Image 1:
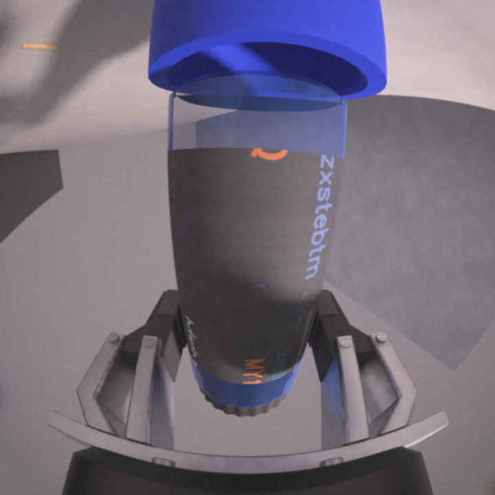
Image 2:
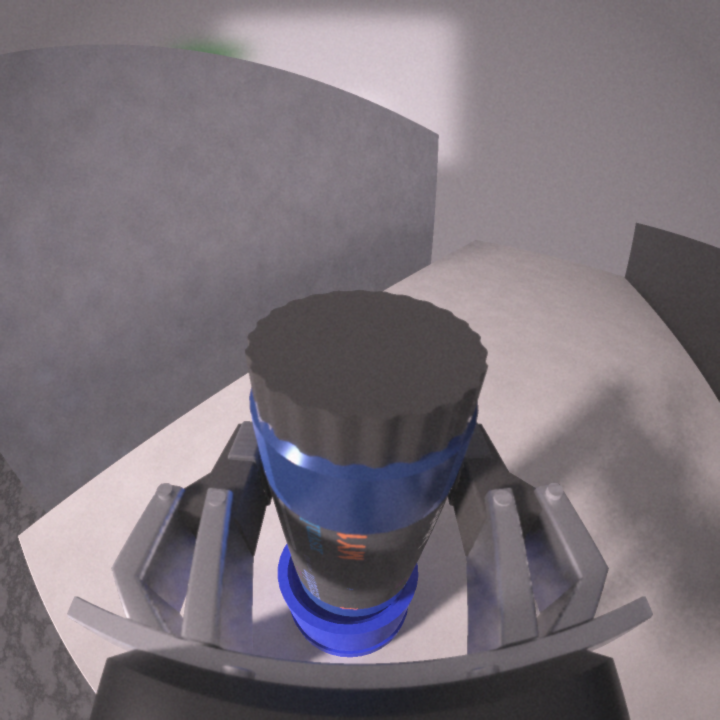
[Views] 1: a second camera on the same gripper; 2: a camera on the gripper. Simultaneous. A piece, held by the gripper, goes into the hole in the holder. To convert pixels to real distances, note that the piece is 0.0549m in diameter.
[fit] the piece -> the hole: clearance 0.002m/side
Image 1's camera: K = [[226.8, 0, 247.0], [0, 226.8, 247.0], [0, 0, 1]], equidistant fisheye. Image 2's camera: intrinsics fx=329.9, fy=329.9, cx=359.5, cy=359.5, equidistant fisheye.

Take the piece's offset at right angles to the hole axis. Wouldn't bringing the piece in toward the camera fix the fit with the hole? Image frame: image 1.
No
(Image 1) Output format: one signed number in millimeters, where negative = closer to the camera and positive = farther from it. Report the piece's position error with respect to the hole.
-2
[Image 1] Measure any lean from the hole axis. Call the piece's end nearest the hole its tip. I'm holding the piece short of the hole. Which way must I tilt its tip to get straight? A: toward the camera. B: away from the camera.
A
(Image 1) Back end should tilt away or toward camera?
away
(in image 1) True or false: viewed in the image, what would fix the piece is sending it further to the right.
True
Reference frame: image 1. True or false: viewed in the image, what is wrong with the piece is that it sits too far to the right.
False
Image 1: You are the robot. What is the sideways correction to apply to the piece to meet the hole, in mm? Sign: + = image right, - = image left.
+3 mm
